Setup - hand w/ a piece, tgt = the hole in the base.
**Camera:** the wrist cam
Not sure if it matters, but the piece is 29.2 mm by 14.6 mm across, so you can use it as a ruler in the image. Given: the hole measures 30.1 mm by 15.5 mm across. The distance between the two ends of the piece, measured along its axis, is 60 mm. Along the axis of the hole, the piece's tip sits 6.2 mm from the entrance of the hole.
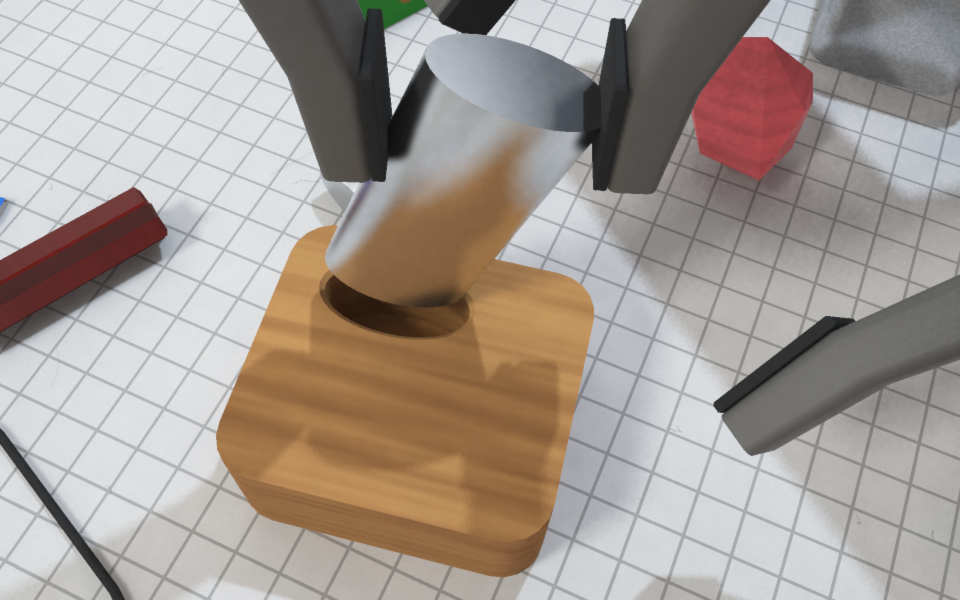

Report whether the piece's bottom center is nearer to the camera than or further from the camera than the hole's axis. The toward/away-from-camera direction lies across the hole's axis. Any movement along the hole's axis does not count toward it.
Further
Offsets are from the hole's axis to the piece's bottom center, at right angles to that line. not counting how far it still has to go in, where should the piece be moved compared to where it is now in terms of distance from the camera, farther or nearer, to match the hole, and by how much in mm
nearer, 2.4 mm
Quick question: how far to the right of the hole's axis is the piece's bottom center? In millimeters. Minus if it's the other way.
0.8
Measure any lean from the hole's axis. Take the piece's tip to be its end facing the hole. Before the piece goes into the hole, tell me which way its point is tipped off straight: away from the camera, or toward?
Away
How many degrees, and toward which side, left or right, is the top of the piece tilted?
20 degrees, right
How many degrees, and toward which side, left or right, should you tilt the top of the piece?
20 degrees, left
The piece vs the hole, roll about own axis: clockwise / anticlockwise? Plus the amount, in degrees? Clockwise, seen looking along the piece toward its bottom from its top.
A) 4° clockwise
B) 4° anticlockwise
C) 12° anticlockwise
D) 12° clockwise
C
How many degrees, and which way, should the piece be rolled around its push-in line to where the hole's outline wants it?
12° clockwise.
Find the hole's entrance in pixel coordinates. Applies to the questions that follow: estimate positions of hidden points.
[396, 298]
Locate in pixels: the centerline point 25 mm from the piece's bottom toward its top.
[440, 206]
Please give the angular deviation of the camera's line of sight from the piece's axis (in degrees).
32
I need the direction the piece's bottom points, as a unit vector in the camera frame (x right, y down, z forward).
[-0.37, 0.42, 0.83]
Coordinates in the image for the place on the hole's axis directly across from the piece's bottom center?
[394, 282]
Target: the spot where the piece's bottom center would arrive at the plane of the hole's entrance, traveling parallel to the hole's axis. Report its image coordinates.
[399, 287]
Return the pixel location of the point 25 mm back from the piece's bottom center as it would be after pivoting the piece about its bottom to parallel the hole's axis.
[389, 194]
